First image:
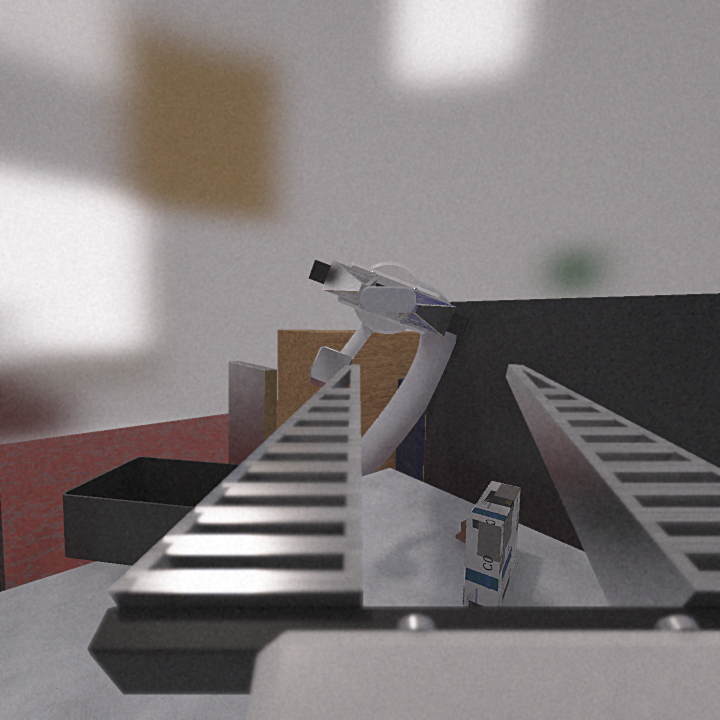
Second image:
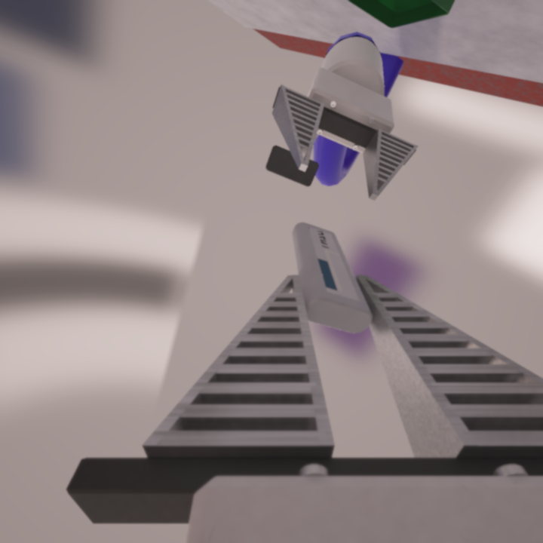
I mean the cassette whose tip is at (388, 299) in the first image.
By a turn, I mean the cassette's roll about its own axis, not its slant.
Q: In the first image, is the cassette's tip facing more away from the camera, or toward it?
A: Toward
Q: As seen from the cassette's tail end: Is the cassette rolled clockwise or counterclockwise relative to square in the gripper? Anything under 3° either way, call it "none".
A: Clockwise
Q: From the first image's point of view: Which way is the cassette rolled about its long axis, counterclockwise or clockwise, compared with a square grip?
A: Counterclockwise
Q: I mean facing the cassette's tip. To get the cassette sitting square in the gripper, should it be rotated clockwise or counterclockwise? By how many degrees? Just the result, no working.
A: 20° clockwise
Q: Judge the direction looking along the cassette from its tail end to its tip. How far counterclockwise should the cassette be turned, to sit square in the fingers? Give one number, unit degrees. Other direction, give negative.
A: 20
